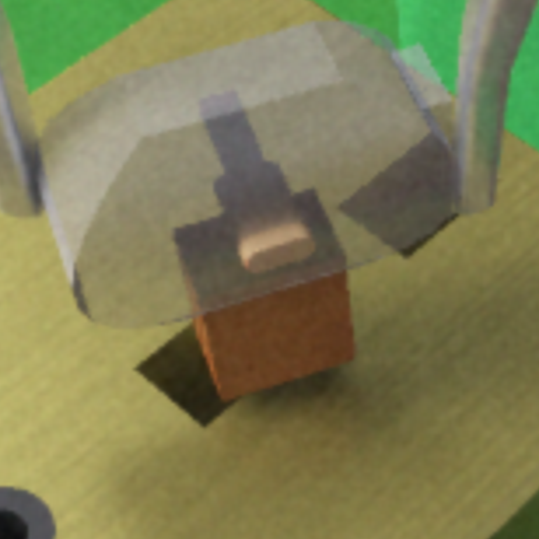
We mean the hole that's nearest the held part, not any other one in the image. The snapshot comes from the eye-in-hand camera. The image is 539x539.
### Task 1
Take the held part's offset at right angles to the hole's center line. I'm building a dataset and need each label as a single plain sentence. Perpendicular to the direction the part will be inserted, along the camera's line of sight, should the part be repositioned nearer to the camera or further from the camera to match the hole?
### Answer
It should be repositioned further from the camera.
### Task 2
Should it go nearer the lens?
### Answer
No
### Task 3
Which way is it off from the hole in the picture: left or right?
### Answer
Right
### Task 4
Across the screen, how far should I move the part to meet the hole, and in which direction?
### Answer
5.3 mm to the left
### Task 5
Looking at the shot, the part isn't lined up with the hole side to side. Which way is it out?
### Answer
Right
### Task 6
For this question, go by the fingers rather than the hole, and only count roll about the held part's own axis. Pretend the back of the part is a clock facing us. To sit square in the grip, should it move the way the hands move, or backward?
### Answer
It should move the way the hands move, 18.3°.
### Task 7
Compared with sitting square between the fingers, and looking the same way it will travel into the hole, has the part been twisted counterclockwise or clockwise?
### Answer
counterclockwise
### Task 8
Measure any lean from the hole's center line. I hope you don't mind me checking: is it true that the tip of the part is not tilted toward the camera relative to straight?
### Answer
No
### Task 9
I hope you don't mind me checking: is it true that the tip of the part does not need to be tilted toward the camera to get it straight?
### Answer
Yes
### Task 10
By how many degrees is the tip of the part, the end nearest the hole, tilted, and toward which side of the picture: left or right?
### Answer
2.0° to the right
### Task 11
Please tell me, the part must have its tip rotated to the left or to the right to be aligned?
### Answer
To the left.
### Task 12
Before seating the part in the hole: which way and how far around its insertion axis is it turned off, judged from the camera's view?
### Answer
clockwise 26.5°
